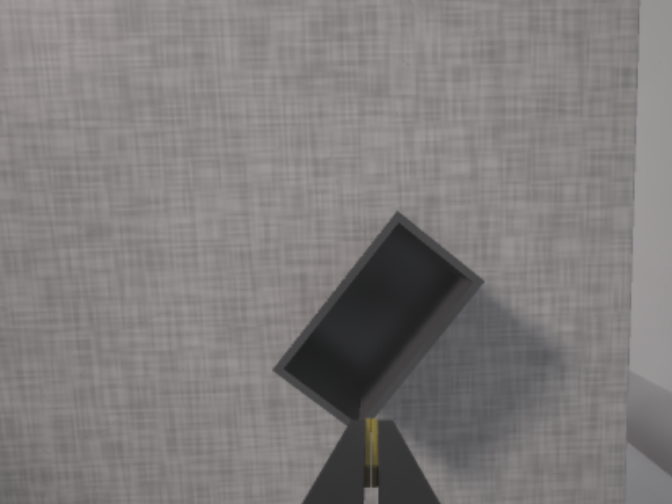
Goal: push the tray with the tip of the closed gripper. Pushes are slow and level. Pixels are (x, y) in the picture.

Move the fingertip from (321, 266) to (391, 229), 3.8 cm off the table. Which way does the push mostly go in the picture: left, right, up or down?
right

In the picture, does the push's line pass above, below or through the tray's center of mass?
Above it

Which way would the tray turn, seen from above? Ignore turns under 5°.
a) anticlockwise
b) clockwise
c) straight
b
